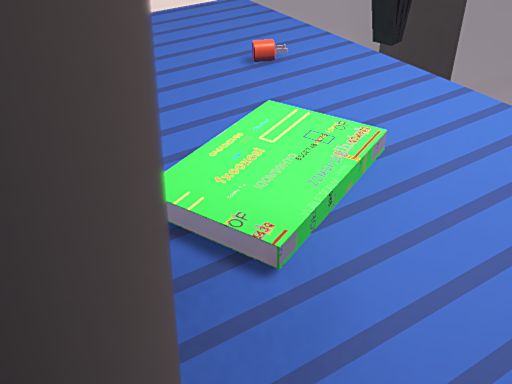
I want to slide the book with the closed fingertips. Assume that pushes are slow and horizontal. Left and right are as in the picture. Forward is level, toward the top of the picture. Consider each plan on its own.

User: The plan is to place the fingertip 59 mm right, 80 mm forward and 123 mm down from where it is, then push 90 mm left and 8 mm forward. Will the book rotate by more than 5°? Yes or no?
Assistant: Yes

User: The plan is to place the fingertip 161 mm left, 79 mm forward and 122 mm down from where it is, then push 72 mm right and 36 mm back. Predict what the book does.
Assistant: It slides, and turns counterclockwise by about 15° (seen from above).

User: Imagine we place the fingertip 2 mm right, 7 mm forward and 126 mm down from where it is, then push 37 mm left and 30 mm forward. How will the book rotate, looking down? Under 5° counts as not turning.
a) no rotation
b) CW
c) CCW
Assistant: a

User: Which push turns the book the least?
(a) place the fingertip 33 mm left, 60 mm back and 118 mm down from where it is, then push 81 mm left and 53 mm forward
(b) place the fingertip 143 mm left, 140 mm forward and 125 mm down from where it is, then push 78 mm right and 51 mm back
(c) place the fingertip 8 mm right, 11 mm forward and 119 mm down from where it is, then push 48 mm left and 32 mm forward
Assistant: (c)

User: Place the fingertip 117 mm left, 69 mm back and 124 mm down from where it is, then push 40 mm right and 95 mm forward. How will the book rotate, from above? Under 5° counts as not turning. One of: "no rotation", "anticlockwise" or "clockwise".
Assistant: no rotation

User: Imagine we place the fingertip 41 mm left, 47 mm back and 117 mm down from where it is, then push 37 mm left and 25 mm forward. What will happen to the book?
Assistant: It slides, and turns clockwise by about 15° (seen from above).

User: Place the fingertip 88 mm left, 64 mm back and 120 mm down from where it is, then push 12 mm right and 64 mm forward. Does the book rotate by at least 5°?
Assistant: No
